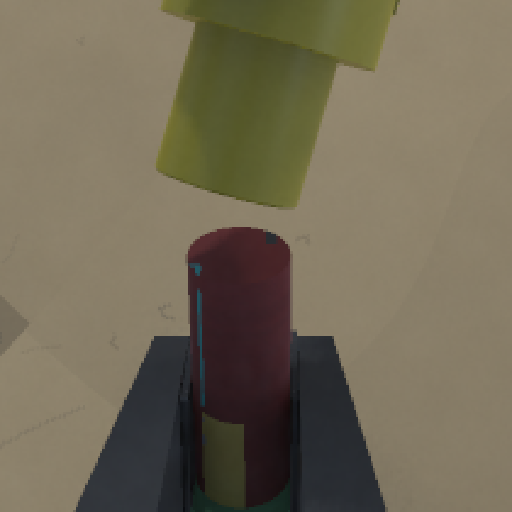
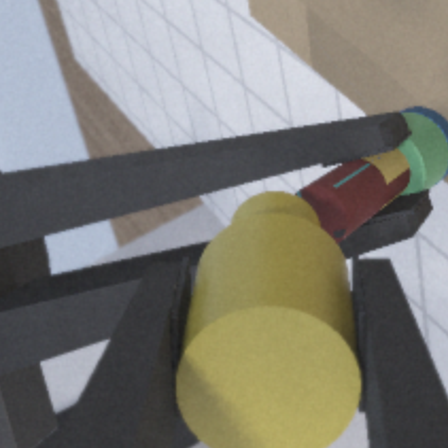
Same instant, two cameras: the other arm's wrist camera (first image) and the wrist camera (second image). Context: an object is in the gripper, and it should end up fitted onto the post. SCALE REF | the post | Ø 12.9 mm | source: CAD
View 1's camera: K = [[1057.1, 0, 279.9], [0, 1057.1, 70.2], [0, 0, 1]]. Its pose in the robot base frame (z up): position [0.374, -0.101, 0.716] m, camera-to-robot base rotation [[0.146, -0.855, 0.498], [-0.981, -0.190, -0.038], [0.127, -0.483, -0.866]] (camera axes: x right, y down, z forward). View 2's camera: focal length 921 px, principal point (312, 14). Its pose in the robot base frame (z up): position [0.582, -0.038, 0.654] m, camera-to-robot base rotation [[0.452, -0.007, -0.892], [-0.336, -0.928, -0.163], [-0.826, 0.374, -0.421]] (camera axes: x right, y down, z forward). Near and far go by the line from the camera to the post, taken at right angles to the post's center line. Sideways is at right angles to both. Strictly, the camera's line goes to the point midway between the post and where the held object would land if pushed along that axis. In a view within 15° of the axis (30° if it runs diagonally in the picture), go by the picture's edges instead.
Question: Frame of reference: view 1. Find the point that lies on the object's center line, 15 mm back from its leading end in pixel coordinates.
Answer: (261, 64)

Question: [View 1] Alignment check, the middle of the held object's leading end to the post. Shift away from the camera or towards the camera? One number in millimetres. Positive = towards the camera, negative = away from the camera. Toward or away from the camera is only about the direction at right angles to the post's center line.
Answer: -3

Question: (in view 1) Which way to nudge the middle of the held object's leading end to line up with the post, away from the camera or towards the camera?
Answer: away

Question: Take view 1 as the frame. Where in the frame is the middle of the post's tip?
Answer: (239, 254)

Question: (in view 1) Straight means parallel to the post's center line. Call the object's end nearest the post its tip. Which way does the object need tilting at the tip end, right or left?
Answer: Right

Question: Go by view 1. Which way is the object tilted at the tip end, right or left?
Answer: Left

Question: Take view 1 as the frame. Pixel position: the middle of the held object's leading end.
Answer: (225, 187)

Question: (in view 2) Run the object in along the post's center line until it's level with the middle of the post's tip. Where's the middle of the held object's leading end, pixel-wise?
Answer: (302, 213)

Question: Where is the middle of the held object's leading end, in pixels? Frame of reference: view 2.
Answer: (275, 232)

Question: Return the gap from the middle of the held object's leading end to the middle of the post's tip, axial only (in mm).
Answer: 11

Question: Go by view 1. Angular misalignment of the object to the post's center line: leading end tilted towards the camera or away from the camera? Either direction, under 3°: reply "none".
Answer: towards

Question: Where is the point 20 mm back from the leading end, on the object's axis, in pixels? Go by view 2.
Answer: (272, 289)

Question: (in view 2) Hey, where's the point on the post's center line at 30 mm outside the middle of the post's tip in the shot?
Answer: (239, 272)

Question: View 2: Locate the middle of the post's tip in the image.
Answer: (317, 217)

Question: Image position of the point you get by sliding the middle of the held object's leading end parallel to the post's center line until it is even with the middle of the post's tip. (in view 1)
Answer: (227, 268)

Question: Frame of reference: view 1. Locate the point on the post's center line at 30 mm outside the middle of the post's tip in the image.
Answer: (234, 28)

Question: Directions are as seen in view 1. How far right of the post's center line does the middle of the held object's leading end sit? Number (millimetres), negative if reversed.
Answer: -1

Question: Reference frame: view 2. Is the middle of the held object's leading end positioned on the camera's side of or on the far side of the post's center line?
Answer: far side

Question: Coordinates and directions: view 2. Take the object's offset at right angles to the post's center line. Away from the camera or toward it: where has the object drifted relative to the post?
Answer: Away from it
